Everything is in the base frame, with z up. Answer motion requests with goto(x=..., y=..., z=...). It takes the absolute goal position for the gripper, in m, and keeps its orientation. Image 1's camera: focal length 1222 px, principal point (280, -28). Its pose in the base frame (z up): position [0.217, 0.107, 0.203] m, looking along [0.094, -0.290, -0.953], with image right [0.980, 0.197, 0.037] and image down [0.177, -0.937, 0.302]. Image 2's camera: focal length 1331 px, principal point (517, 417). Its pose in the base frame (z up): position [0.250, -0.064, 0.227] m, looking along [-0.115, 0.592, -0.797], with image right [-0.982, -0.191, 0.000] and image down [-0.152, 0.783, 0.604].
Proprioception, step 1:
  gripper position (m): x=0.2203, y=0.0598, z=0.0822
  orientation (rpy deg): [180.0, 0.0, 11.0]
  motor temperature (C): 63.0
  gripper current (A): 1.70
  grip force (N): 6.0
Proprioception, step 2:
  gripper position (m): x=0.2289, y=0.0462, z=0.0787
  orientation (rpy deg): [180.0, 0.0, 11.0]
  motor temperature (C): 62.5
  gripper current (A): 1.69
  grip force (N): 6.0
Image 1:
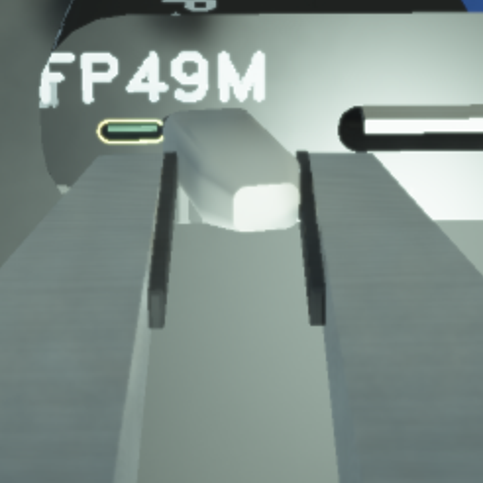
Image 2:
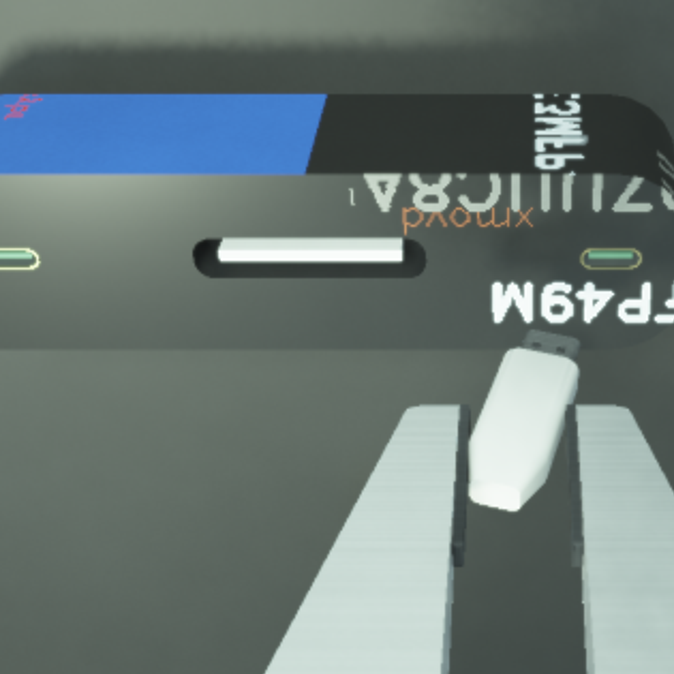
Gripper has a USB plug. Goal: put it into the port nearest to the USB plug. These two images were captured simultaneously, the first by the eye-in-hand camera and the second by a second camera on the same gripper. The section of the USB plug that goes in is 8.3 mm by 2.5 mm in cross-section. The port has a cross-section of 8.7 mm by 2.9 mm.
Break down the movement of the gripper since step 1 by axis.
x=0.0086, y=-0.0136, z=-0.0035
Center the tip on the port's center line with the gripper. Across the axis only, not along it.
goto(x=0.2215, y=0.0380, z=0.0787)
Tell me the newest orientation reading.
[180.0, 0.0, 11.0]
